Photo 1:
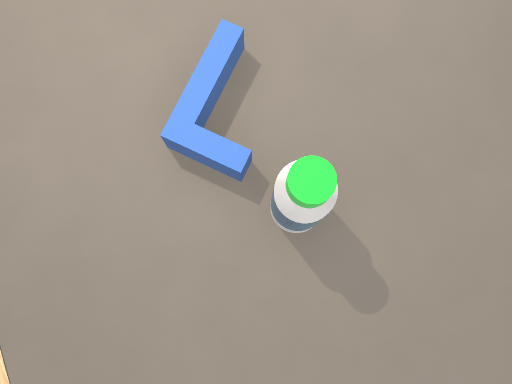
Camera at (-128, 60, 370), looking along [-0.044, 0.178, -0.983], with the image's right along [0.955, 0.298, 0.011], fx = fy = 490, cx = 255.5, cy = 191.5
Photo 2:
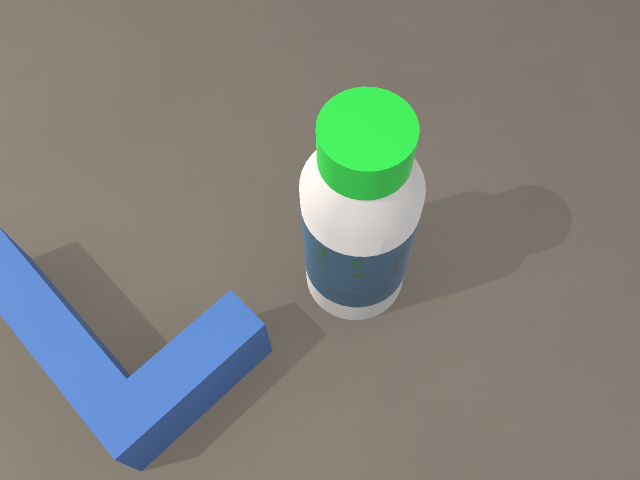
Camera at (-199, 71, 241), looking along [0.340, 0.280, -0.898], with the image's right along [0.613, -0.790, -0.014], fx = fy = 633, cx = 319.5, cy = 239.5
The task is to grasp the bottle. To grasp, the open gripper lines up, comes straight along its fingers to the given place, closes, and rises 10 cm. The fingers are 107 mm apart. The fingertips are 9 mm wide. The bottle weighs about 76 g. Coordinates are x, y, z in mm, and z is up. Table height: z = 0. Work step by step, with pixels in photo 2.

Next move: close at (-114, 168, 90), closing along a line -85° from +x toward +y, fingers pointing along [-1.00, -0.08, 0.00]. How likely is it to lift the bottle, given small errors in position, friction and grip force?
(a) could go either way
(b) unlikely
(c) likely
Open fingertips: (111, 13) and (398, 164)
Their height above the table: 90 mm
Way in: a finger hits the bottle at (414, 138).
Answer: b
